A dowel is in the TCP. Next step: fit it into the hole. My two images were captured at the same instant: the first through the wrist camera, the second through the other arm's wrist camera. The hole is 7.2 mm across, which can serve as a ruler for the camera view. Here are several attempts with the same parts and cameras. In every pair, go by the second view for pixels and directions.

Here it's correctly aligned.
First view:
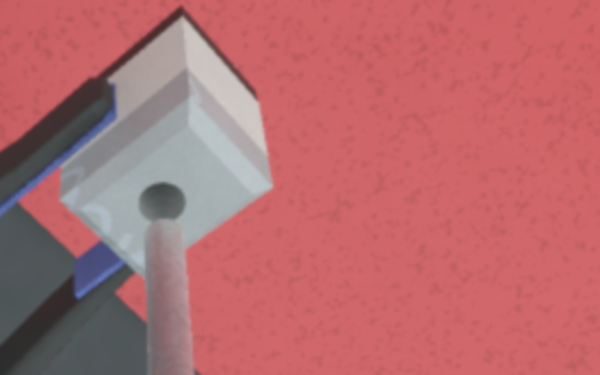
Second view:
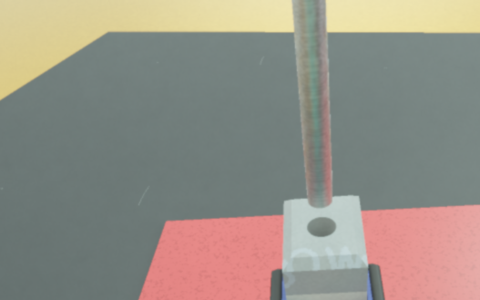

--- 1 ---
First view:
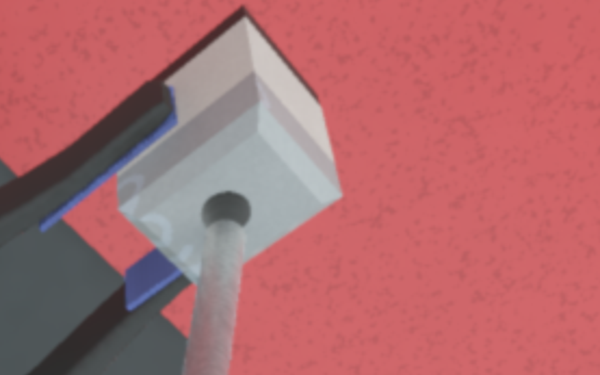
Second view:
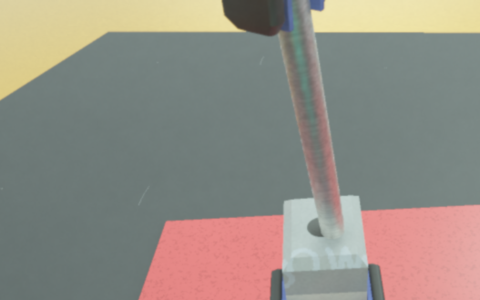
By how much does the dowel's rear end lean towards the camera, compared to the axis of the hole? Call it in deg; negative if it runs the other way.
7

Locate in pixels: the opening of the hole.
(321, 226)

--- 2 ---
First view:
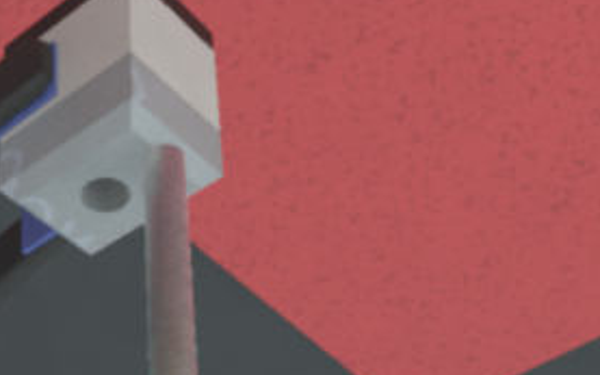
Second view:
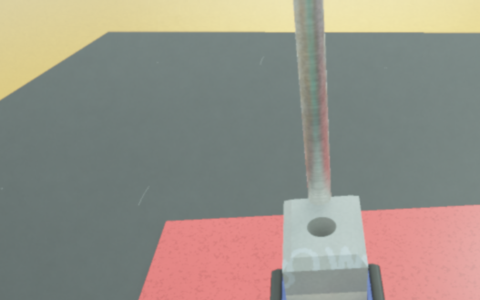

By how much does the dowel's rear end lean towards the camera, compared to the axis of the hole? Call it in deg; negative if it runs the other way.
0

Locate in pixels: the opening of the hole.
(321, 226)

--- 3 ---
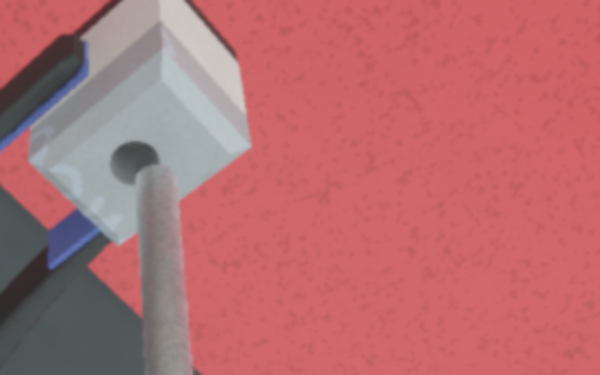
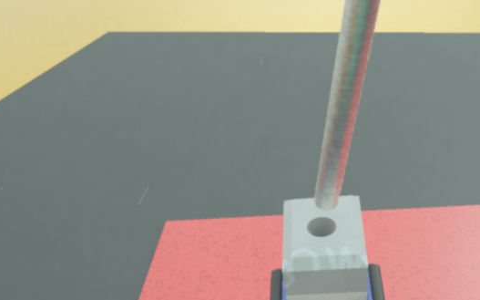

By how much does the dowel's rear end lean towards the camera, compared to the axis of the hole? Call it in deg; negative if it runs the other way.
6

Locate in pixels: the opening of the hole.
(321, 226)

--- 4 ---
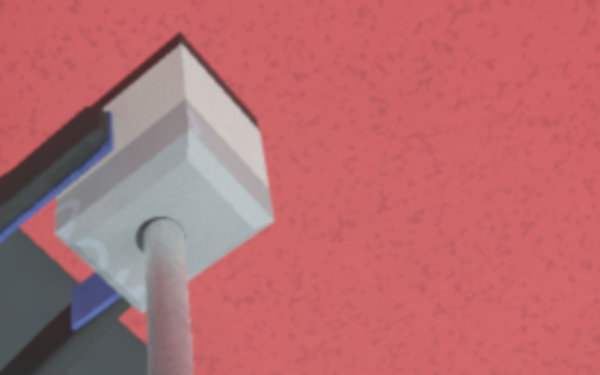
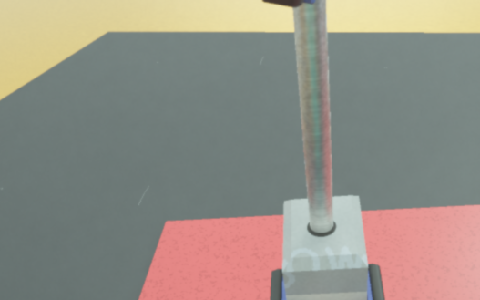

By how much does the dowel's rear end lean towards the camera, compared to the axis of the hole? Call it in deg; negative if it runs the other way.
0

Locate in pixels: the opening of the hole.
(321, 226)

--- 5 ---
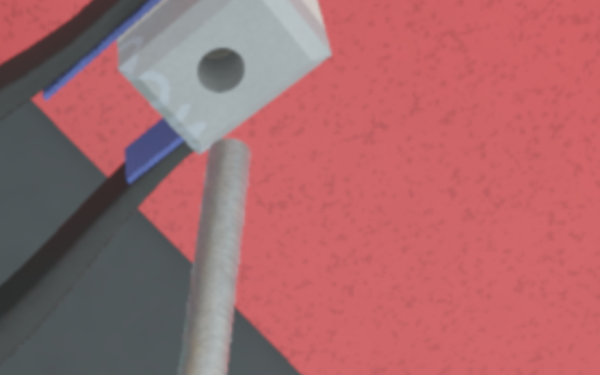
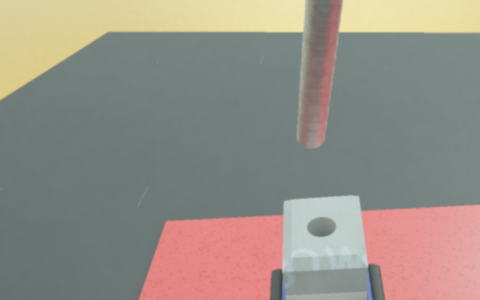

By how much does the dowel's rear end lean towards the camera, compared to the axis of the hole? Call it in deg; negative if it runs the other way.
17

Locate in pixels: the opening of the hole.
(321, 226)
